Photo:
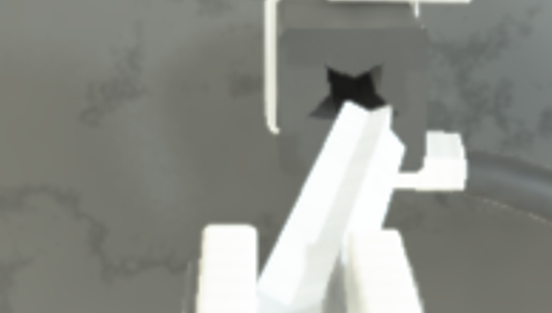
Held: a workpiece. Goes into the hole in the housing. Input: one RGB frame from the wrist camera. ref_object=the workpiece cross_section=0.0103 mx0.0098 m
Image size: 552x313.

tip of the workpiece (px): [367, 133]
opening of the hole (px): [353, 102]
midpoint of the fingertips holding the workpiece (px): [298, 281]
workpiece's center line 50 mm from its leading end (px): [298, 307]
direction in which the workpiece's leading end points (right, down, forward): [0.21, -0.23, 0.95]
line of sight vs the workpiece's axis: 22 deg
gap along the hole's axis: 7.2 mm
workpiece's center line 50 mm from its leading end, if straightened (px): [420, 307]
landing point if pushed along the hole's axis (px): [362, 116]

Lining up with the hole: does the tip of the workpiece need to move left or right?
left

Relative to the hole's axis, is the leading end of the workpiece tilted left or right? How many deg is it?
right, 13 deg

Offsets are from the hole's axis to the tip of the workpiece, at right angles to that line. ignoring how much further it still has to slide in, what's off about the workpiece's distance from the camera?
it's too far

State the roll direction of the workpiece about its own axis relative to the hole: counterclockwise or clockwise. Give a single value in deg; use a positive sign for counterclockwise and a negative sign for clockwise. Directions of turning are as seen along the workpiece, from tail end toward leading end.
-2
